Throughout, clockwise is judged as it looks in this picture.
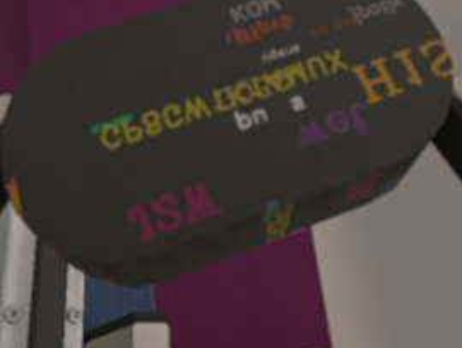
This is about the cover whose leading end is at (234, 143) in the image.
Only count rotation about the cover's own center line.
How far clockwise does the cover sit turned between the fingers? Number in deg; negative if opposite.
-18
